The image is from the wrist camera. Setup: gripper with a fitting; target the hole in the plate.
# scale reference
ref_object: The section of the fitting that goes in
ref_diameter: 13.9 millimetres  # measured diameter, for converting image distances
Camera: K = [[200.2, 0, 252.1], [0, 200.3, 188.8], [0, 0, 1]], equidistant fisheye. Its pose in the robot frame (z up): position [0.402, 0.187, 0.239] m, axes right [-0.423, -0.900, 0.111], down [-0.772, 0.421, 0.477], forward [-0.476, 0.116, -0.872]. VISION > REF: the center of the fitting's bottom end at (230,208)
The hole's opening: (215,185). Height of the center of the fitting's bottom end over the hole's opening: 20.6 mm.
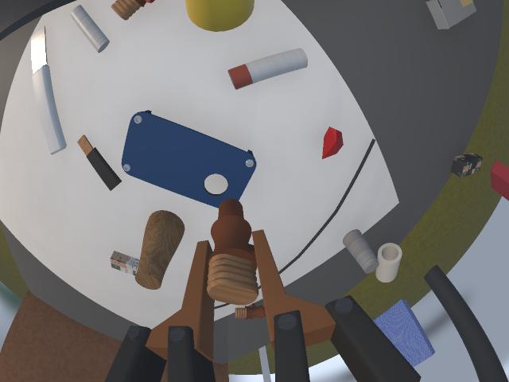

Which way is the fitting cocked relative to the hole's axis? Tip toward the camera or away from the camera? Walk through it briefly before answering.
Tip at (230,208)
50 mm back along its center line: (232,275)
If it were straight, that would be at (234,280)
The difference has a component of 4.7 px toward the camera
At about 1.51 px/mm, that's 4.7 / 1.51 = 3.1 mm
Its tail end leans asin(3.1 / 50) = 4° that way, so its tip points away from the camera
Answer: Away
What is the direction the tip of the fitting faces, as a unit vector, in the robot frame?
[-0.06, 0.02, -1.00]
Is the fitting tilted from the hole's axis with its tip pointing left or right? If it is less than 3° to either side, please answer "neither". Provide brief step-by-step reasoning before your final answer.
Tip at (230,208)
50 mm back along its center line: (232,275)
If it were straight, that would be at (234,280)
The difference has a component of 2.0 px left
At about 2.63 px/mm, that's 2.0 / 2.63 = 0.8 mm
Its tail end leans asin(0.8 / 50) = 1° that way, so its tip points right
Answer: neither
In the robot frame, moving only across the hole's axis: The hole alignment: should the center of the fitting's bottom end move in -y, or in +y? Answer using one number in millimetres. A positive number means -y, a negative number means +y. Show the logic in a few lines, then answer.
Move right ≈ -9.7 mm, along [-0.52, -0.86, 0.00]
Move away from the camera ≈ -4.3 mm, along [-0.86, 0.52, 0.00]
y: -9.7 × -0.86 + -4.3 × 0.52 = 6.1 mm
Answer: -6.1
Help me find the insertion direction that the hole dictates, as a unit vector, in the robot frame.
[0.00, 0.00, -1.00]
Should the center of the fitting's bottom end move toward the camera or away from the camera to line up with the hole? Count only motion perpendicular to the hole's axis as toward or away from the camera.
Toward
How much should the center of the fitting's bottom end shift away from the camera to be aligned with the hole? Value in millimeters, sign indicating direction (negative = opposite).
-4.3
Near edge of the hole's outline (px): (216,174)
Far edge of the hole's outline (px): (215,195)
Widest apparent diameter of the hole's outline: 24 px
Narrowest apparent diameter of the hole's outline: 21 px
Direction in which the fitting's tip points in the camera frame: [-0.10, -0.42, 0.90]
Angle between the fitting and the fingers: 0°
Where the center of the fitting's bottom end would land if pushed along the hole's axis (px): (230,191)
